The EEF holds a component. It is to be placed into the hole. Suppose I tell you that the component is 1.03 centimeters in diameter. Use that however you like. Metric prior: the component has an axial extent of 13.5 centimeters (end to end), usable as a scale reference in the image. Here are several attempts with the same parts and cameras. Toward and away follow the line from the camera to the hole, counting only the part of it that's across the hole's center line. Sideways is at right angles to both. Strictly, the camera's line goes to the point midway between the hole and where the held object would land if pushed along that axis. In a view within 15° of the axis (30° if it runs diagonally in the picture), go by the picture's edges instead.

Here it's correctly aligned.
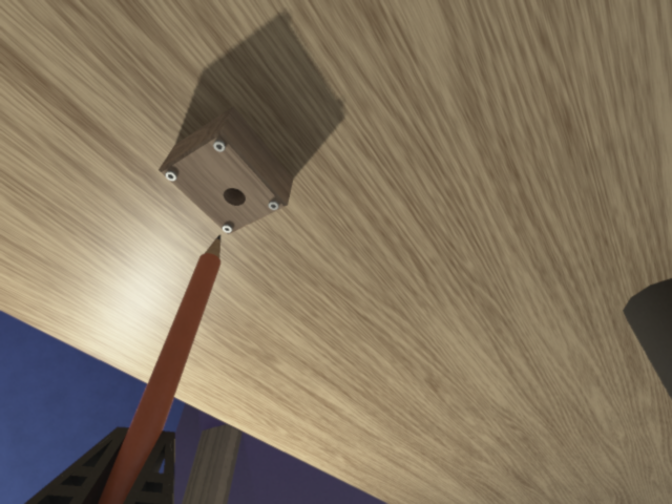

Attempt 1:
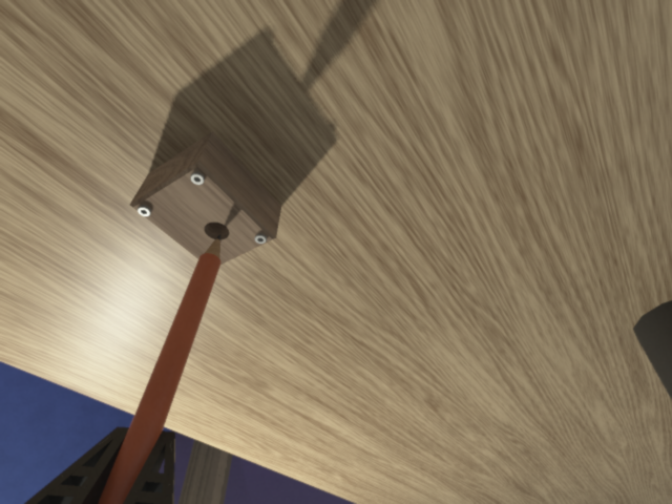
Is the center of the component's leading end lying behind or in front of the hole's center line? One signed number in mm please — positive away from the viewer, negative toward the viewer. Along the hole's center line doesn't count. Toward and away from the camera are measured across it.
0
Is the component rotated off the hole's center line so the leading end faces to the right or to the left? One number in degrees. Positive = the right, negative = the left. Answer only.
2
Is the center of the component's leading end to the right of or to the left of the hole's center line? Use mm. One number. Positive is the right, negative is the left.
2
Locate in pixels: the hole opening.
(216, 231)
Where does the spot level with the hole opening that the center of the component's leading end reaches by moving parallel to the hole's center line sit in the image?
(220, 232)
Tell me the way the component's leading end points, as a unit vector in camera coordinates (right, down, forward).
[0.04, -0.70, 0.71]
